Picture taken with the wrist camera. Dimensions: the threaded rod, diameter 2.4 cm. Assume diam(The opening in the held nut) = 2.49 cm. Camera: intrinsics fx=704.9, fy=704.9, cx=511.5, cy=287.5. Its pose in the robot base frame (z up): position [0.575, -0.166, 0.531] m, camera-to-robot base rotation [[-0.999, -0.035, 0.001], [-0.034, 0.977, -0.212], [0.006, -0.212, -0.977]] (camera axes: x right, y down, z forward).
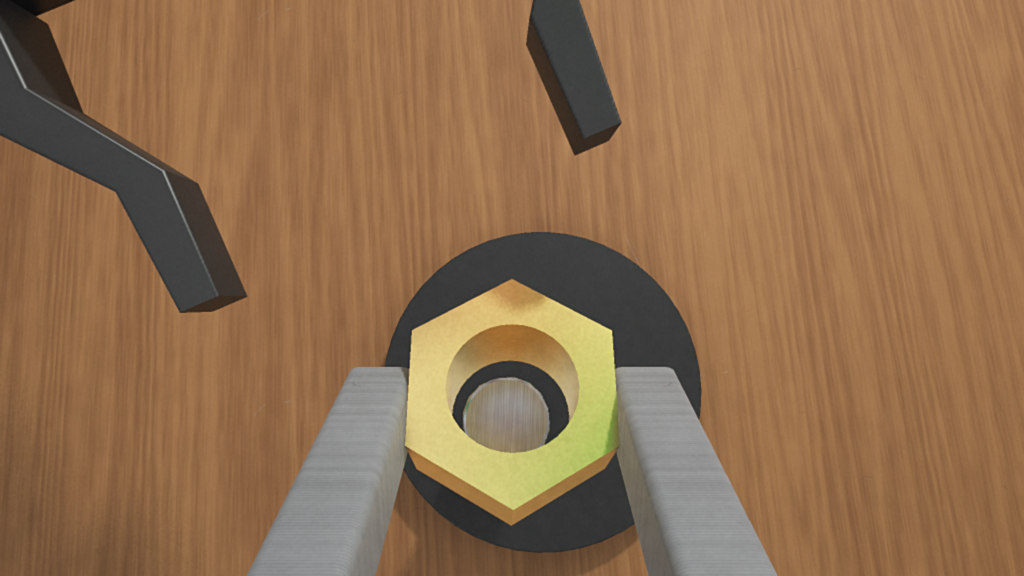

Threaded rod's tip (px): [506, 420]
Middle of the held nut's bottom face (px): [510, 415]
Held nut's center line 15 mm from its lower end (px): [512, 394]
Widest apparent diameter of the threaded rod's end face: 82 px
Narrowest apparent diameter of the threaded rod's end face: 80 px
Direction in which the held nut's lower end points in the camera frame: [-0.02, 0.44, 0.90]
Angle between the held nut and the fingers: 45°
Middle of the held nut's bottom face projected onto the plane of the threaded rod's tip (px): [510, 421]

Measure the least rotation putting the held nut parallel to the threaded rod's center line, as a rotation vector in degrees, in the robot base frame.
[-14, 0, 0]

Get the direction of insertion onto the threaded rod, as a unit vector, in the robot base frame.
[0.00, 0.00, -1.00]

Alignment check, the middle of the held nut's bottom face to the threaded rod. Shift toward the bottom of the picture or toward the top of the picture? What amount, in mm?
0 mm

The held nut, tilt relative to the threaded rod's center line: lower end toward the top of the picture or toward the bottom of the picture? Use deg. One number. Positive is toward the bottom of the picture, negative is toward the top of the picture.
14

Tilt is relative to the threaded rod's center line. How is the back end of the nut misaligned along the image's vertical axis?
Tilted up

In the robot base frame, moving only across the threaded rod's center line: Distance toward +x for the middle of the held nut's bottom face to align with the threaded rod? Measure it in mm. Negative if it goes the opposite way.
1

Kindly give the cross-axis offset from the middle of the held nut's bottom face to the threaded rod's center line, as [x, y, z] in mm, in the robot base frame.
[1.0, -0.1, 0.0]
